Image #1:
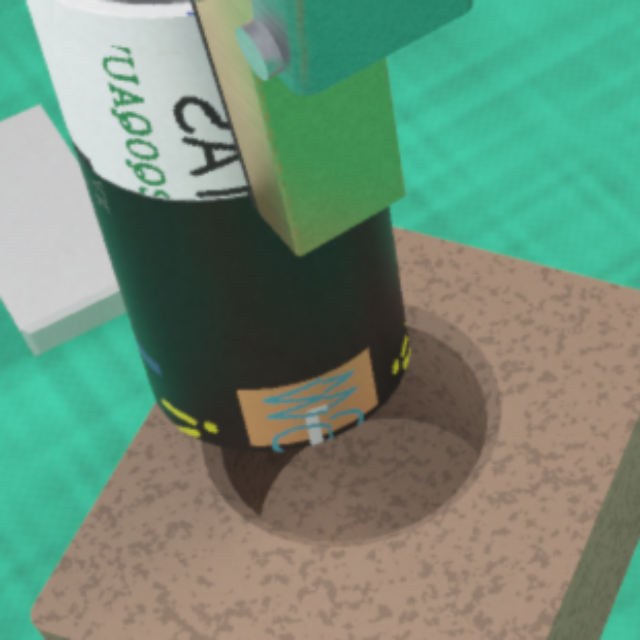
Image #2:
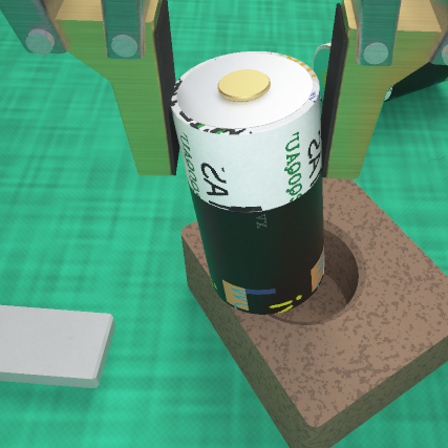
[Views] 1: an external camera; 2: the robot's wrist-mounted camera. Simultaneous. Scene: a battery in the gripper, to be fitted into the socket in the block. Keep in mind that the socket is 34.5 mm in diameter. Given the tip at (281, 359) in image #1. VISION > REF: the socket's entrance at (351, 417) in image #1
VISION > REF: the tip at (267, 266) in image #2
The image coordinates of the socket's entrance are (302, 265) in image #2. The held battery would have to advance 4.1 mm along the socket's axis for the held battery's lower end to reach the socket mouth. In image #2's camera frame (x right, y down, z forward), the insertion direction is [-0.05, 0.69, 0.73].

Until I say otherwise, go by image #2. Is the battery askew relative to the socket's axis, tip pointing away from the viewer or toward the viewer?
toward

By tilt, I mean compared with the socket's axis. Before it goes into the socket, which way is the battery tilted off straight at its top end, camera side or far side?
Far side

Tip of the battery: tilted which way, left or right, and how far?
7° to the right

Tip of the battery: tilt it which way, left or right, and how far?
7° to the left

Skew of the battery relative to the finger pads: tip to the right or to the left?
right

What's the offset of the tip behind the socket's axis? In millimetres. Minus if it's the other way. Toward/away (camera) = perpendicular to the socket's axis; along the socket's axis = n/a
-4

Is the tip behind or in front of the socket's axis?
in front
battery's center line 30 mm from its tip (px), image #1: (237, 171)
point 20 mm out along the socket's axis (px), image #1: (324, 321)
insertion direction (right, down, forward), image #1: [0.01, 0.53, 0.85]
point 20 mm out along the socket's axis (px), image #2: (308, 225)
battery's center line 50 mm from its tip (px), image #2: (249, 127)
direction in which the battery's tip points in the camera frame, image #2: [0.07, 0.76, 0.65]
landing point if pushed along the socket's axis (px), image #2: (267, 274)
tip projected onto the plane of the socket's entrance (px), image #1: (287, 378)
